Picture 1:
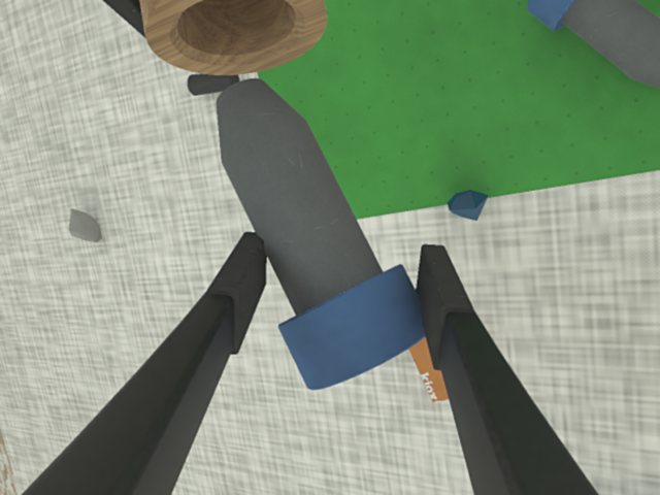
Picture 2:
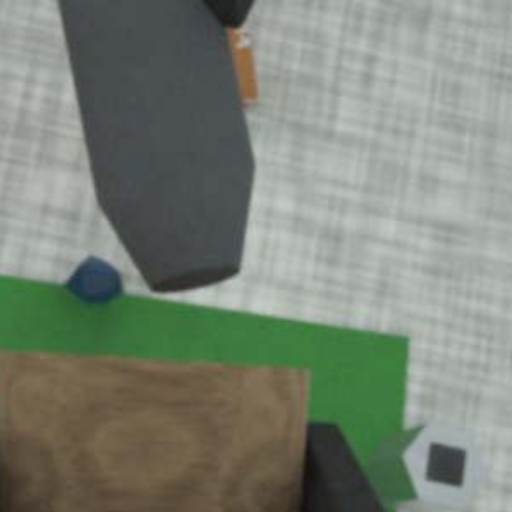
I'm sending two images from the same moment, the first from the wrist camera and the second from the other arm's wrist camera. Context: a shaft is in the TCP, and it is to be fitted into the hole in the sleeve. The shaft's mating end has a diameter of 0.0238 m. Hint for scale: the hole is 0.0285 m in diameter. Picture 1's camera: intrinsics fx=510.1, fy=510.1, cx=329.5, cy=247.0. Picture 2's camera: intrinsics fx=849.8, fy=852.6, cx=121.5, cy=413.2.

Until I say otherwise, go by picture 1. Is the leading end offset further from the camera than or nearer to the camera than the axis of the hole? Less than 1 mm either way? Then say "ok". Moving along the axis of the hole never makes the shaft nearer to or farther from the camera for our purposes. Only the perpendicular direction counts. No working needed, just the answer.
Further
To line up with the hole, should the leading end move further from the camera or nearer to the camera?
Nearer
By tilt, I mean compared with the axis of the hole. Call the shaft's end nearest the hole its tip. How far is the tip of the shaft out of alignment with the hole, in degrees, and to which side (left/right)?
16 degrees, left
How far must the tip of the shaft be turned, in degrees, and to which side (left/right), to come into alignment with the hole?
16 degrees, right
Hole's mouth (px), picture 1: x=239, y=33
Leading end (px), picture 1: x=240, y=94
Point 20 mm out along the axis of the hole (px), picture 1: x=252, y=112
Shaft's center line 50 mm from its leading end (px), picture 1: x=328, y=271
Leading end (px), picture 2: x=195, y=280
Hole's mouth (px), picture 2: x=153, y=360
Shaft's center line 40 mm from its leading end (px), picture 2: x=142, y=20
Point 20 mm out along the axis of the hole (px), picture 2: x=162, y=217
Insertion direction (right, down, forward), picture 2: [-0.06, 1.00, 0.06]
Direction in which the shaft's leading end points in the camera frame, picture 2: [0.19, 0.98, -0.07]
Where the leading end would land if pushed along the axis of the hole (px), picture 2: x=189, y=362
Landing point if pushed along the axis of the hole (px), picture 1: x=233, y=49
